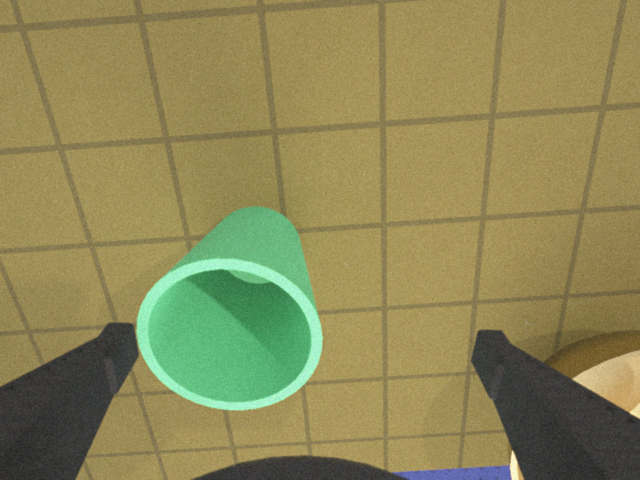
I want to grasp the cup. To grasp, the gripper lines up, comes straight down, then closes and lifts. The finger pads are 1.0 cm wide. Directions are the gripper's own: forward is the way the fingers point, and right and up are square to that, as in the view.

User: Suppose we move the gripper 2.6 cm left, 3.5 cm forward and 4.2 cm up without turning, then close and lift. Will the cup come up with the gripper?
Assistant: No.
